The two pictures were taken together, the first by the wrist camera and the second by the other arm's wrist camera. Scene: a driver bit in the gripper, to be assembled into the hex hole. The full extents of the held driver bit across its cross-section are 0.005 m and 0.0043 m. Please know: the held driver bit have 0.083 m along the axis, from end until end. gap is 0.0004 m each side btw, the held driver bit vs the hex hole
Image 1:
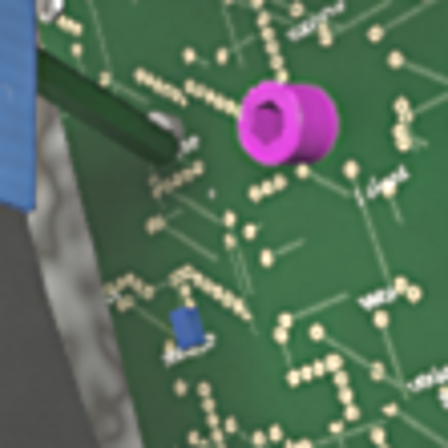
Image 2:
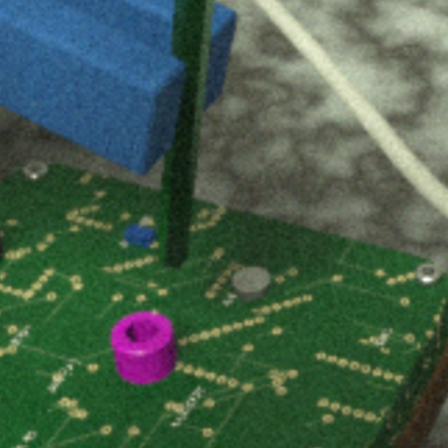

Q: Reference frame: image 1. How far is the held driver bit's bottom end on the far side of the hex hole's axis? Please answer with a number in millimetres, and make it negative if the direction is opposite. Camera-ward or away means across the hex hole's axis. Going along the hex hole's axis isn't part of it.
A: 9.7

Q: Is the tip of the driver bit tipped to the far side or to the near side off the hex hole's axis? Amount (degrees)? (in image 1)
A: far side, 3°
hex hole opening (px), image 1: x=267, y=122
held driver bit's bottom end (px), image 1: x=166, y=150
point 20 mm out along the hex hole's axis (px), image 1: x=151, y=113
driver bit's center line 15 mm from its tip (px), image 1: x=88, y=102
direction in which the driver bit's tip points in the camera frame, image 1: [0.66, 0.43, 0.61]
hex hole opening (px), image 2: x=141, y=331
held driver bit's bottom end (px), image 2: x=171, y=258
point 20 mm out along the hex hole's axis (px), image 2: x=124, y=236
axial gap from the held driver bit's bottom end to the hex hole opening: 7.4 mm
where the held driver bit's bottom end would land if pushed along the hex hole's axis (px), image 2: x=176, y=291
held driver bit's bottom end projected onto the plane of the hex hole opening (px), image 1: x=207, y=152

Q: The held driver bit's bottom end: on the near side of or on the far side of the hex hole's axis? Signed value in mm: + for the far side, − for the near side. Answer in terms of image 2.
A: 8.2

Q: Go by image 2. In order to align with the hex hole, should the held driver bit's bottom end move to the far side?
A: no

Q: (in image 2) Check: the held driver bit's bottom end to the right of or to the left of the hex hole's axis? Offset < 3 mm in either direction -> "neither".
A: right

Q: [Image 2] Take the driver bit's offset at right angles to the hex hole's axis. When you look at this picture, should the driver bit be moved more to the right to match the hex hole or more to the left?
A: left

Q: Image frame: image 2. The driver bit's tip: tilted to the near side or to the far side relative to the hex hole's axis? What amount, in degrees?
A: far side, 19°

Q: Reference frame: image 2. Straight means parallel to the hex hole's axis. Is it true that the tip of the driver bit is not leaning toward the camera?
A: Yes
